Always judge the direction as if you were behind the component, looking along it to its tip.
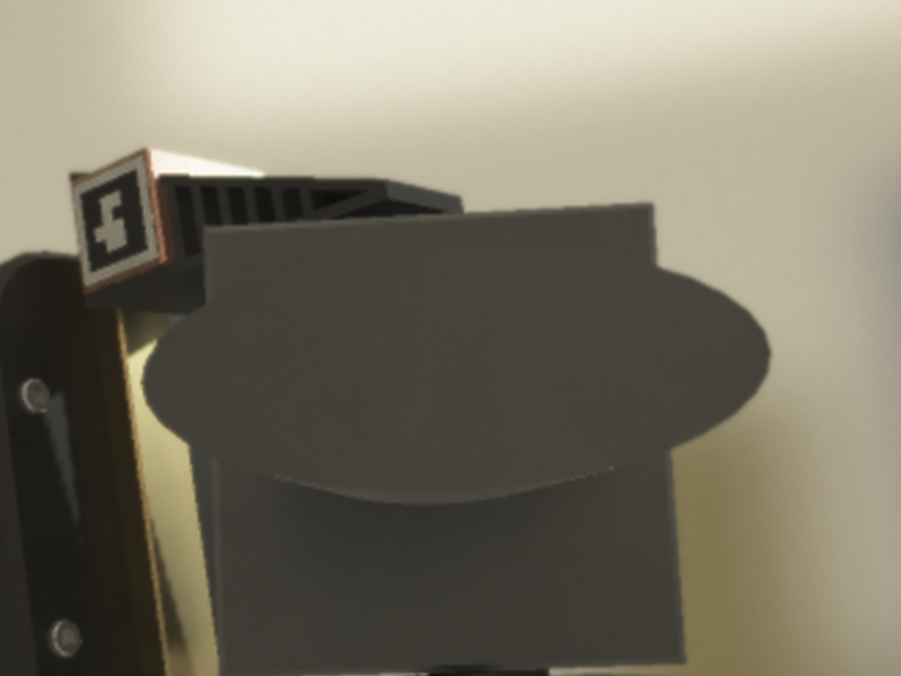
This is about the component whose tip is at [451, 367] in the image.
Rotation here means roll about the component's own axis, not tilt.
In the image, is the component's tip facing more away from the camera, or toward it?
toward
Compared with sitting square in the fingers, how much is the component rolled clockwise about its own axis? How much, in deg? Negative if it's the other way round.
-7
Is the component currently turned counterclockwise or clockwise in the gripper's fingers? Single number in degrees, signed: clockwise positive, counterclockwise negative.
-7
